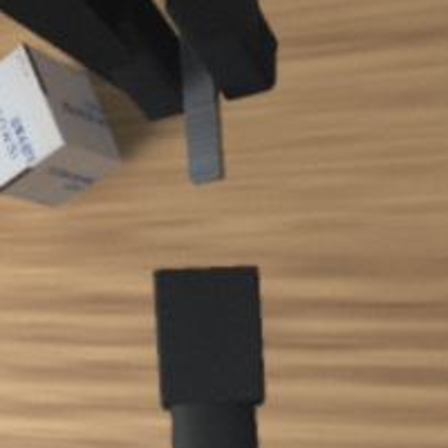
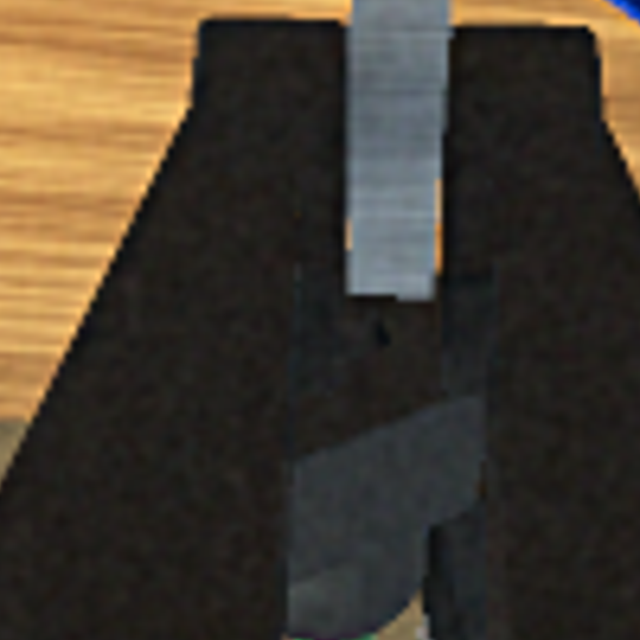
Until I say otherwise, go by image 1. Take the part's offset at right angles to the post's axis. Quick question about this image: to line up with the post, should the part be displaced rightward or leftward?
It should be displaced rightward.
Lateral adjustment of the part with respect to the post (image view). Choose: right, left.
Right
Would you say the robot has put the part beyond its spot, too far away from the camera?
Yes
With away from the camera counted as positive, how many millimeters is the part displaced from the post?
4 mm
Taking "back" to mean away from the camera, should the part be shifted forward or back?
forward
